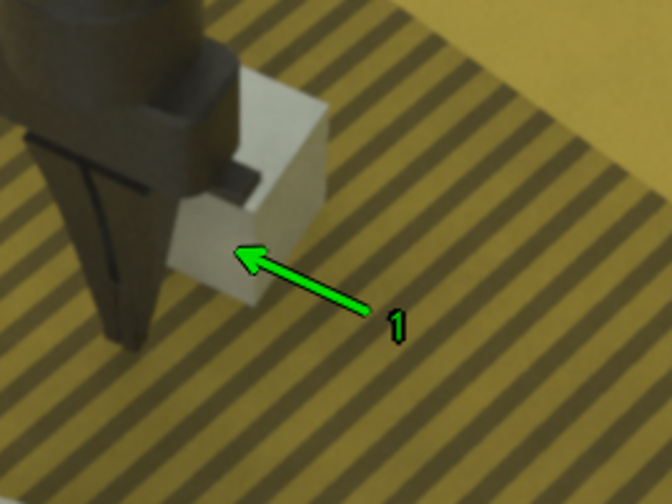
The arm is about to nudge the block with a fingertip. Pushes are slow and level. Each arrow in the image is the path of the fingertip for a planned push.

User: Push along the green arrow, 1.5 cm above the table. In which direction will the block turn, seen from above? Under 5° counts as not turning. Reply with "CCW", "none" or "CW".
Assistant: CW

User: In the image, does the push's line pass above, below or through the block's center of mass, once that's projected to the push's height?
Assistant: Below it

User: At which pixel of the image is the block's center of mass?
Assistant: (241, 184)

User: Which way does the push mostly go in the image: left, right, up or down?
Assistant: left

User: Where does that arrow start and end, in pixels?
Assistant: From (365, 311) to (240, 252)
